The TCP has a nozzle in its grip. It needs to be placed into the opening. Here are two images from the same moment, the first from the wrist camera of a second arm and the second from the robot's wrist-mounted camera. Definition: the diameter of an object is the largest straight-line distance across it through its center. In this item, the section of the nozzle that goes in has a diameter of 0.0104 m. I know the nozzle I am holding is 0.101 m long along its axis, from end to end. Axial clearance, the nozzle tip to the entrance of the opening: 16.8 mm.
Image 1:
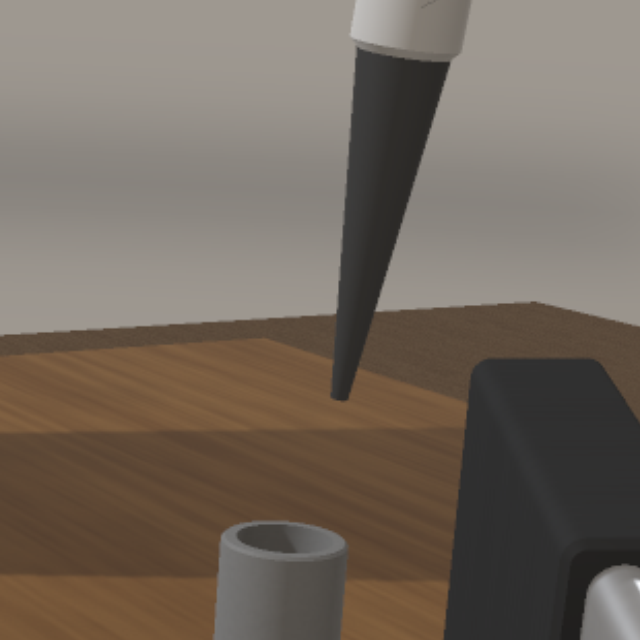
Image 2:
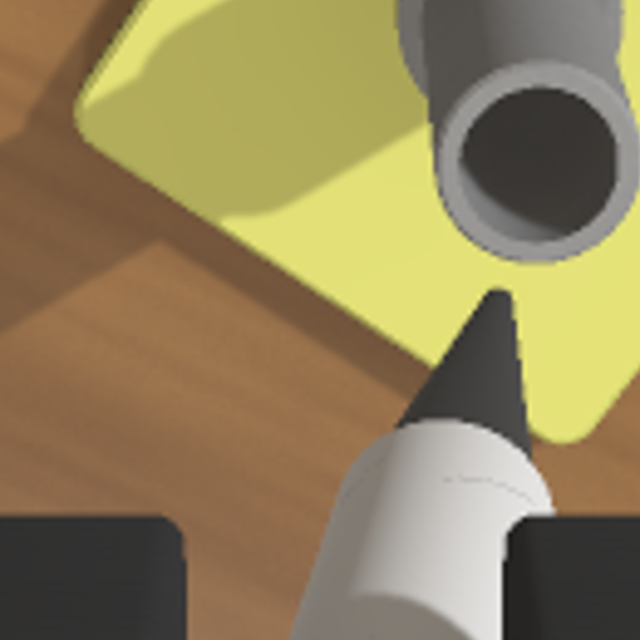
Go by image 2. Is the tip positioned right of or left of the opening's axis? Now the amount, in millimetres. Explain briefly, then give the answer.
Tip at x=498, y=301, opening at x=538, y=165
Gap along the axis ≈ 16.8 mm
Pushed straight in, it lands at x=487, y=224
Its miss has a component of 60.2 px left
Scale that way ≈ 13.9 px/mm
Offset = 60.2 / 13.9 = 4.3 mm
Answer: left, 4.3 mm
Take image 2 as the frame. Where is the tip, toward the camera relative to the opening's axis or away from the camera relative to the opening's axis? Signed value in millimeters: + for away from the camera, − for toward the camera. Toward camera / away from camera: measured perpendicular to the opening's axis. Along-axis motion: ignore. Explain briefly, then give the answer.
Image 2: tip at x=498, y=301, opening at x=538, y=165
Image 1: tip at x=339, y=398, opening at x=284, y=538
Let g be the gap along the axis, d the offset away from image 2's camera, and s the offset to the right in image 2
s ≈ -4.3 mm
In image 2 it looks 8.3 mm out along the axis: 0.3 g + 0.95 d + 0.03 s = 8.3
In image 1 it looks 16.8 mm out along the axis: 0.96 g + 0.28 d + 0.07 s = 16.8
Solving: g = 16.8 mm, d = 3.6 mm
Answer: +3.6
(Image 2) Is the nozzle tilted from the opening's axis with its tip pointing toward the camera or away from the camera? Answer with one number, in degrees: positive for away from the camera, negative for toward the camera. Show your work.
Tip at x=498, y=301
50 mm back along its center line: x=428, y=588
If it were straight, that would be at x=541, y=620
The difference has a component of 46.5 px toward the camera
At about 17.26 px/mm, that's 46.5 / 17.26 = 2.7 mm
Its rear end leans asin(2.7 / 50) = 3° that way, so its tip points away from the camera
Answer: +3
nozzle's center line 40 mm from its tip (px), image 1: x=403, y=52
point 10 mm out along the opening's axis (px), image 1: x=290, y=456
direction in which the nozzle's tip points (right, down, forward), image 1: [-0.13, 0.93, 0.34]
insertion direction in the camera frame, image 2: [0.00, -0.45, 0.89]
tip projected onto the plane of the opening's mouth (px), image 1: x=327, y=535
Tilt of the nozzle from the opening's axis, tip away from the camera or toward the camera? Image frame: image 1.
away
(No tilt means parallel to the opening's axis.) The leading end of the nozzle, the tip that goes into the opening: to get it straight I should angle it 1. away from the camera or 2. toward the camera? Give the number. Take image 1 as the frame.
2
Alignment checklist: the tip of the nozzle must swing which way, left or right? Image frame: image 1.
right
